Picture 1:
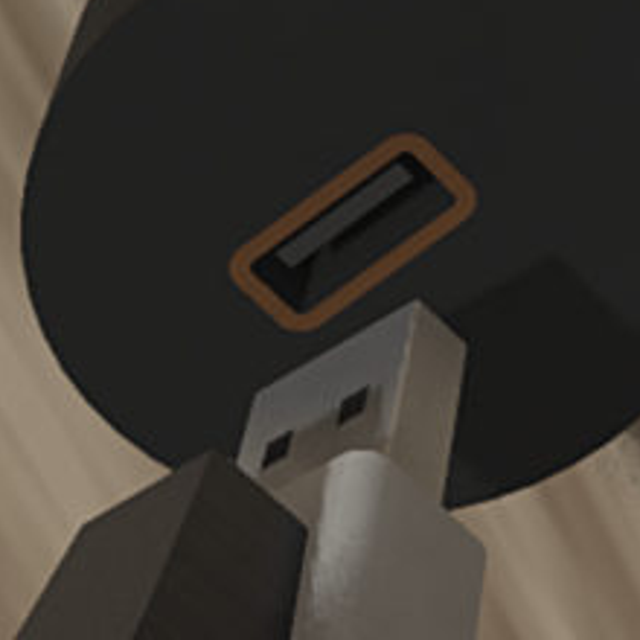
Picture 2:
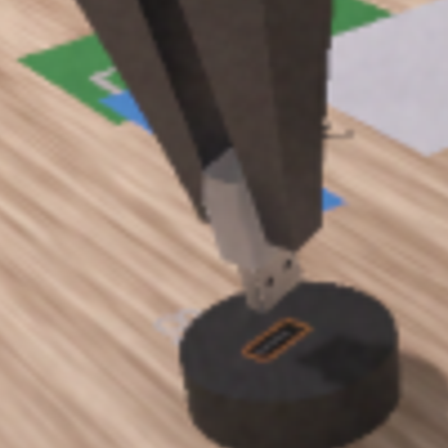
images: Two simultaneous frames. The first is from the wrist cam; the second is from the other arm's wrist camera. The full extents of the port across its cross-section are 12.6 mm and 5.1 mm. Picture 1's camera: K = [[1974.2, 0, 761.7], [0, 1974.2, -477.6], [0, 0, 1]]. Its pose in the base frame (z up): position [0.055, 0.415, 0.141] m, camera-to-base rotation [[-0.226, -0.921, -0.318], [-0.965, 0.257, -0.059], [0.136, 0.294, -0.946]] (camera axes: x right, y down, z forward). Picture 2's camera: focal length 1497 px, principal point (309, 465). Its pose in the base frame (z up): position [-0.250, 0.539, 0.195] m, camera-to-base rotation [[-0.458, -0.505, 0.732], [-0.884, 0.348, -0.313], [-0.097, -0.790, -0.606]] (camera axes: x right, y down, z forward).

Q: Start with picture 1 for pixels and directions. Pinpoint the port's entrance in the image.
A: (353, 233)
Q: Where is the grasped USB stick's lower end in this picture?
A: (361, 368)
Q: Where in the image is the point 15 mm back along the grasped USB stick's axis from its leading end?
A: (308, 609)
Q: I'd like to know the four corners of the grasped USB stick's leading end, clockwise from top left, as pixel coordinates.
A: (254, 391), (417, 295), (469, 344), (306, 438)
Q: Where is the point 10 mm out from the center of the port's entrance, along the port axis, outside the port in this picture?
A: (342, 345)
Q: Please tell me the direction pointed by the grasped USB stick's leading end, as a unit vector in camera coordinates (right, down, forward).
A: [-0.01, -0.40, 0.92]
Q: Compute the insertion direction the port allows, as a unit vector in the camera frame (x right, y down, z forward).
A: [-0.14, -0.29, 0.95]
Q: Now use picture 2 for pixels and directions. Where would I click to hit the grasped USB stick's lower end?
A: (276, 293)
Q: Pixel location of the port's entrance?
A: (276, 340)
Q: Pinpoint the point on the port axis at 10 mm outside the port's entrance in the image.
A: (270, 296)
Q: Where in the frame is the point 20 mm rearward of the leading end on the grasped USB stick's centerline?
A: (254, 209)
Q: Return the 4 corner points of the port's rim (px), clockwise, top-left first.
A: (245, 351), (286, 321), (306, 328), (265, 359)
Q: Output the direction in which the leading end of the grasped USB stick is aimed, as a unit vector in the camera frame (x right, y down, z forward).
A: [0.19, 0.69, 0.70]
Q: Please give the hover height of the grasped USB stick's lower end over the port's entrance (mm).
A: 11.0 mm
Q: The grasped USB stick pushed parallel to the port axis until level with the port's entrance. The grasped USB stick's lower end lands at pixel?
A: (282, 341)
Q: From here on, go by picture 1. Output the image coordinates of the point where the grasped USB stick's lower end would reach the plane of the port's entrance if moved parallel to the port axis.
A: (371, 242)
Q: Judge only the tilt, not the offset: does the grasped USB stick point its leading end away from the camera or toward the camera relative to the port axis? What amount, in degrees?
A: toward, 7°
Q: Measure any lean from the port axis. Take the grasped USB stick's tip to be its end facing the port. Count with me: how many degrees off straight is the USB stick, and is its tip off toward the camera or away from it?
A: 7 degrees, toward the camera.
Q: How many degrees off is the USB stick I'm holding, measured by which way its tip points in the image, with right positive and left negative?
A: 6°
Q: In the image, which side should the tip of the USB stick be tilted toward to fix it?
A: Left
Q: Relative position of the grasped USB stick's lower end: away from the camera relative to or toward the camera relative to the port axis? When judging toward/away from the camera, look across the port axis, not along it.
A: away
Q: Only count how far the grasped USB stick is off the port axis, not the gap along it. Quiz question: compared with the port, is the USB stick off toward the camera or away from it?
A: Away from it
